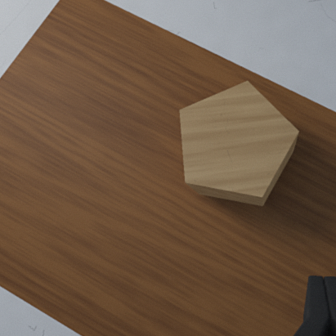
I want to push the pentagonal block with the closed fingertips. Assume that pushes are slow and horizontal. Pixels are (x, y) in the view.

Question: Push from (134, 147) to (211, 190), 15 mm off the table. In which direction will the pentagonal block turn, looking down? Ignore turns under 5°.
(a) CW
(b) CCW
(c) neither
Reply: b
